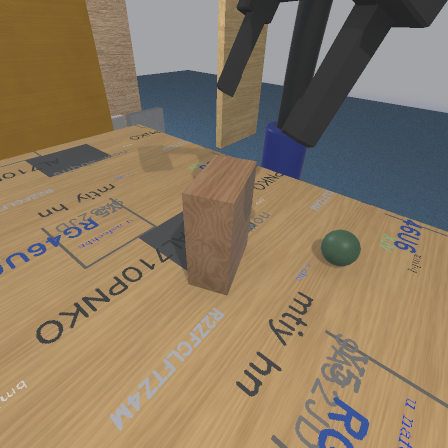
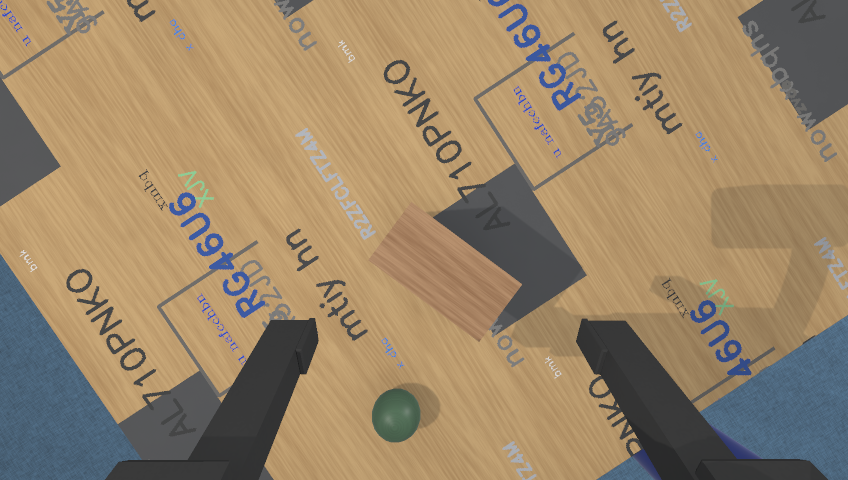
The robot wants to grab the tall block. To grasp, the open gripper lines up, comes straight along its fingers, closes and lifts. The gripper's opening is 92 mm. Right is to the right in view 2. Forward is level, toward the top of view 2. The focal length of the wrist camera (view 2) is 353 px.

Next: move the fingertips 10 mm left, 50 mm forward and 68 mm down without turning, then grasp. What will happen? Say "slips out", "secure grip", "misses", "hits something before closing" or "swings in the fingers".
slips out
